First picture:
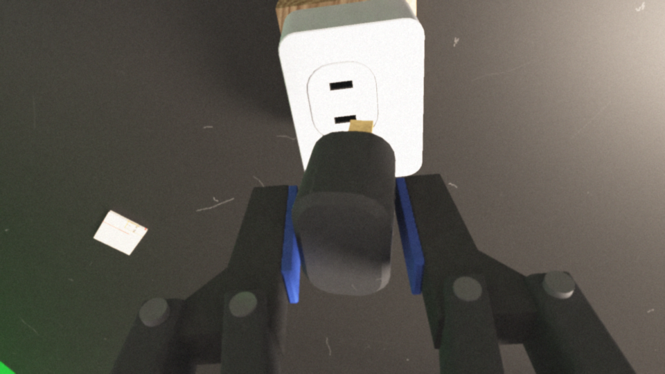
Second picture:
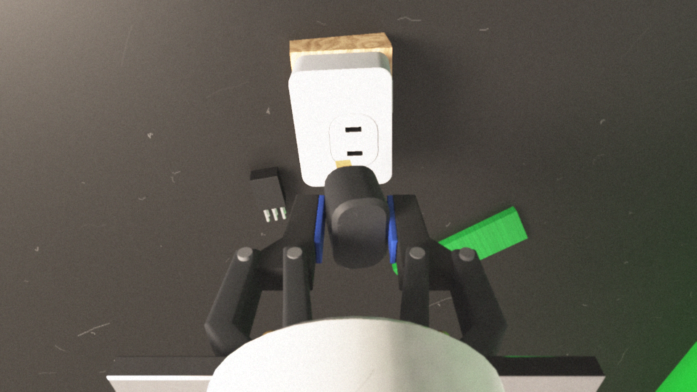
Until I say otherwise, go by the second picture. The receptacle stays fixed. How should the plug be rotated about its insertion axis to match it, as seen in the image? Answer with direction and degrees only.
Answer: counterclockwise 2.8 degrees
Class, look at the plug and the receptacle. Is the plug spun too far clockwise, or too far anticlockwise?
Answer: clockwise
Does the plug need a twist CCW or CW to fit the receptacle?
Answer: It needs a 2.8° twist CCW.
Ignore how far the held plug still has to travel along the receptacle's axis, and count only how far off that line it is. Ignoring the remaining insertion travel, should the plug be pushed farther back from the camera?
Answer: No.
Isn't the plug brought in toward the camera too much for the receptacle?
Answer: No
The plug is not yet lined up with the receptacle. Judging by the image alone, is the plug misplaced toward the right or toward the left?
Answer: Toward the left
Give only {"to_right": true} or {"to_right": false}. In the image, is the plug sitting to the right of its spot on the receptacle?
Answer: {"to_right": false}
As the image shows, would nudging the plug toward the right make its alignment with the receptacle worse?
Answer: No
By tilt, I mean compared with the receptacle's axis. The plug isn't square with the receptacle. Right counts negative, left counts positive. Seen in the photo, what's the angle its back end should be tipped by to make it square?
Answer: 10.4°
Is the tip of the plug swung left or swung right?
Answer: It's swung left.
